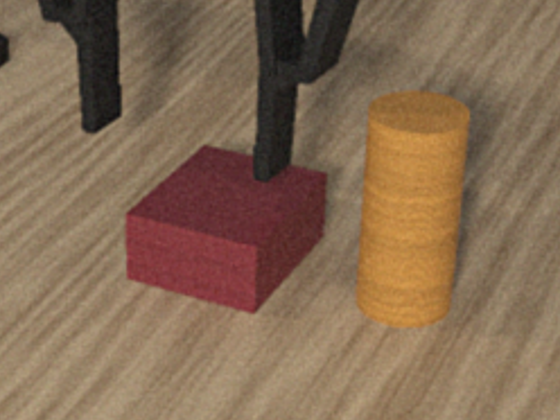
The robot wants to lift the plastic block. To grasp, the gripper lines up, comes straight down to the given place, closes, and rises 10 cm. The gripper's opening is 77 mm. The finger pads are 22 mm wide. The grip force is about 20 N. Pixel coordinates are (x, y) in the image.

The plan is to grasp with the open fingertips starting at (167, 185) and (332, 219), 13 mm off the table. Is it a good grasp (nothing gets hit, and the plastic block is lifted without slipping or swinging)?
Yes
